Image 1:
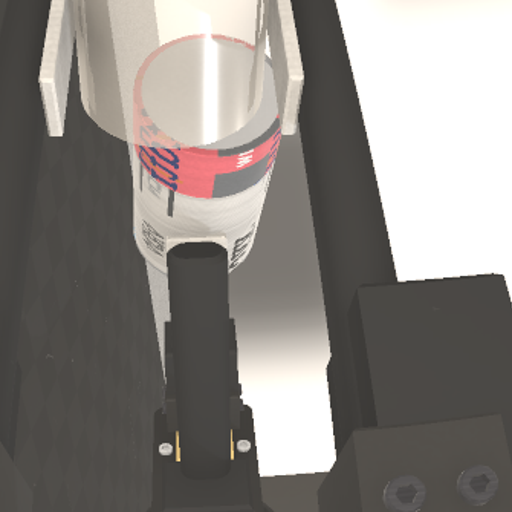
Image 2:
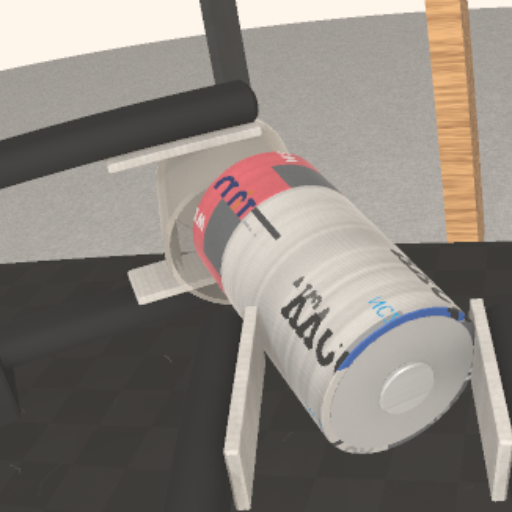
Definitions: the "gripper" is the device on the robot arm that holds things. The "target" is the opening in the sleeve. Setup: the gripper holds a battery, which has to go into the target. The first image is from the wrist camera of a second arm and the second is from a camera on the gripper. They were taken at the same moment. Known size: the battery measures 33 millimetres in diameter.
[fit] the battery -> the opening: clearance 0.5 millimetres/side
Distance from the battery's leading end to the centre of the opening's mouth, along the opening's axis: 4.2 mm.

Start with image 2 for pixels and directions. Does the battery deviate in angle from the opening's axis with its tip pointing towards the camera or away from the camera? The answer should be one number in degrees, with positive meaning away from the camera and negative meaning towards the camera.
-5
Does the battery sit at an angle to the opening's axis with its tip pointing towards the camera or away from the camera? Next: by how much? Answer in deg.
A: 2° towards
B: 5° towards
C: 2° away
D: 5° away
B
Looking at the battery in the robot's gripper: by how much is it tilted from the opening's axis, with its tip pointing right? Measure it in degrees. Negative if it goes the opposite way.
-14
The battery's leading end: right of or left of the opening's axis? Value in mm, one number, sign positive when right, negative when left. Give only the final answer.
6
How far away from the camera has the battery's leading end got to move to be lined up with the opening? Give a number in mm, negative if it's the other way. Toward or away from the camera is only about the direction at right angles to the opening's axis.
8
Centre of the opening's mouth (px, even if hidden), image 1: (171, 88)
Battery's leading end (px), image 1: (211, 90)
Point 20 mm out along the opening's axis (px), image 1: (172, 161)
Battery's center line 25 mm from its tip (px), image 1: (203, 155)
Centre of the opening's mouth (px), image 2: (241, 241)
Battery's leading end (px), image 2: (260, 216)
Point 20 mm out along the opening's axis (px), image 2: (255, 290)
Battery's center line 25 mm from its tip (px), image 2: (310, 275)
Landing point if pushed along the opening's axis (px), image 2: (257, 207)
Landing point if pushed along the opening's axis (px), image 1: (212, 74)
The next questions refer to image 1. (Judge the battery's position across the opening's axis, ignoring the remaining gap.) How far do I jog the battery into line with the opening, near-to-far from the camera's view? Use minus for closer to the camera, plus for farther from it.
-5 mm
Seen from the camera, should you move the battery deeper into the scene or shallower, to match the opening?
Shallower
